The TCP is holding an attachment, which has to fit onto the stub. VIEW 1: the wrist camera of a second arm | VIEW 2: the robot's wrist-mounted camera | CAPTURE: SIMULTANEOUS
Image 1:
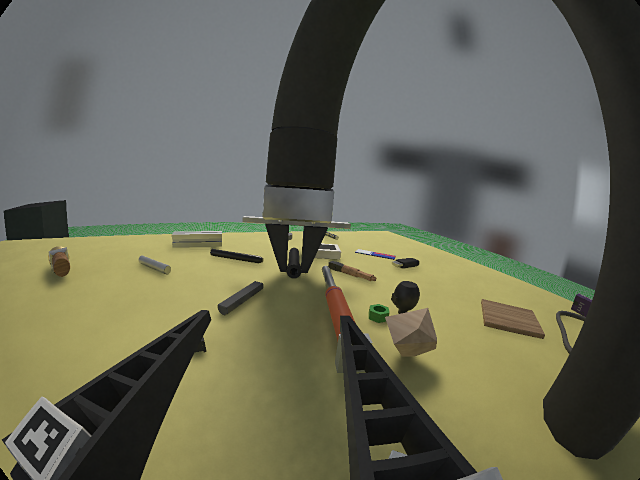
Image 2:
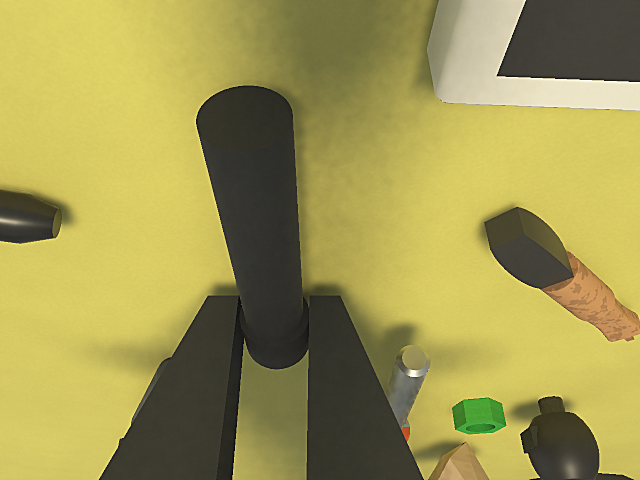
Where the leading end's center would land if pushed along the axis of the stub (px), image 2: (278, 339)
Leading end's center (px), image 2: (278, 339)
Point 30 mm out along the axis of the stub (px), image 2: (436, 300)
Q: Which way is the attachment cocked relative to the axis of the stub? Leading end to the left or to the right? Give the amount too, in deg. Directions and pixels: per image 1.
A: 0 degrees
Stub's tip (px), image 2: (414, 358)
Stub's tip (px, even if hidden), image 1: (325, 268)
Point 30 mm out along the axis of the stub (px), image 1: (322, 260)
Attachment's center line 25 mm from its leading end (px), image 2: (270, 289)
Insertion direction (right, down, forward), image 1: [0.11, 0.25, -0.96]
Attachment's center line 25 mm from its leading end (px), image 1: (294, 264)
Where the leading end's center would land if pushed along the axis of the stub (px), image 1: (293, 271)
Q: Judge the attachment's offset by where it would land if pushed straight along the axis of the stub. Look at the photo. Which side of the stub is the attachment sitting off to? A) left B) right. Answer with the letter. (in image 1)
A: A
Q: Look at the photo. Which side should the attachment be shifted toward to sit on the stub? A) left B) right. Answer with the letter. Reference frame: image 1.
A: B
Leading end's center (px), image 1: (293, 271)
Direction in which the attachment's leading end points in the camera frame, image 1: [0.11, 0.25, -0.96]
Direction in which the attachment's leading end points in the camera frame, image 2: [0.00, 0.57, 0.82]
